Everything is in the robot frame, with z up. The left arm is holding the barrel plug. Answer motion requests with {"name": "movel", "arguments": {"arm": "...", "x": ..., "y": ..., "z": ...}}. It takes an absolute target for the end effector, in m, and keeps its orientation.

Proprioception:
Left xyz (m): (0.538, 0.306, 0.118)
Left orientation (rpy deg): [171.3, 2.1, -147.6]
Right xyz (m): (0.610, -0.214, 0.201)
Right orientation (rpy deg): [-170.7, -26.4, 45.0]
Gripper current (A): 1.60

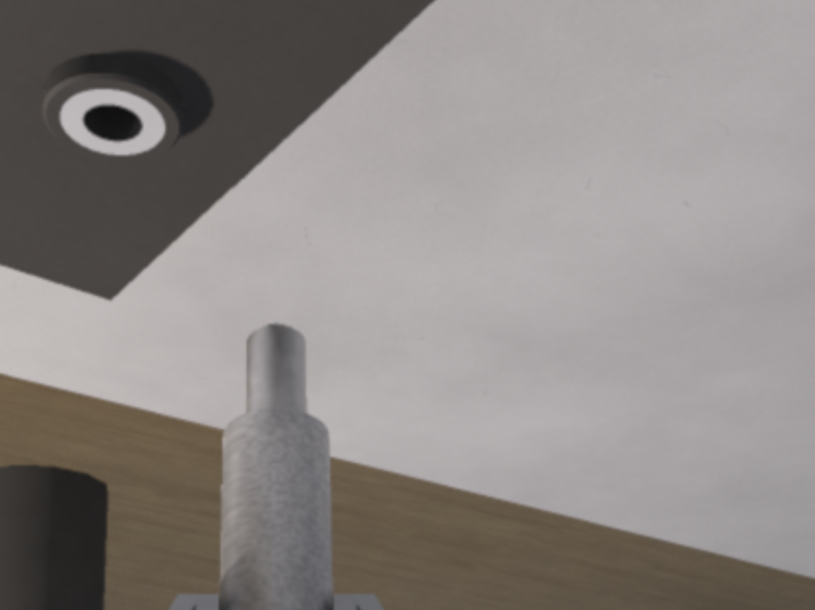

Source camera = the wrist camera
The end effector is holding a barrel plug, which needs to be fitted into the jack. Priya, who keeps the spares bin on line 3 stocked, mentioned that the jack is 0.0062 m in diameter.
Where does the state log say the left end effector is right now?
(0.538, 0.306, 0.118)
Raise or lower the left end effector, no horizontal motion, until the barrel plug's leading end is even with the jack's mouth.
{"name": "movel", "arguments": {"arm": "left", "x": 0.538, "y": 0.306, "z": 0.091}}
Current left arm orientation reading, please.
[171.3, 2.1, -147.6]
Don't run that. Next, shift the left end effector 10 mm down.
{"name": "movel", "arguments": {"arm": "left", "x": 0.538, "y": 0.306, "z": 0.108}}
